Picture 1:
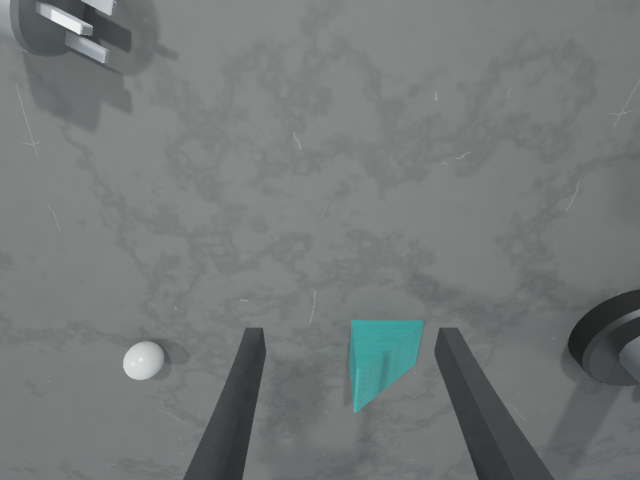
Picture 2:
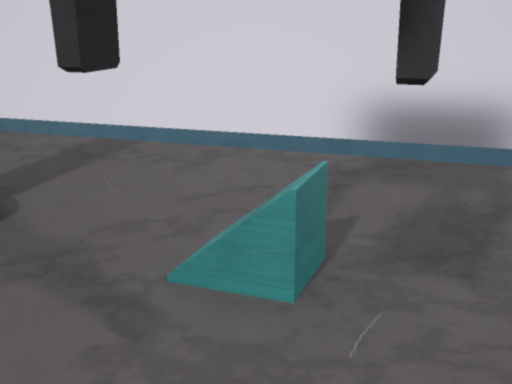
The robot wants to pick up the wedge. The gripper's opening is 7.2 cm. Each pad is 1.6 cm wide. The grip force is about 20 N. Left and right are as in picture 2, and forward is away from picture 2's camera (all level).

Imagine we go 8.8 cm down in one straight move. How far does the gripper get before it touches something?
All the way
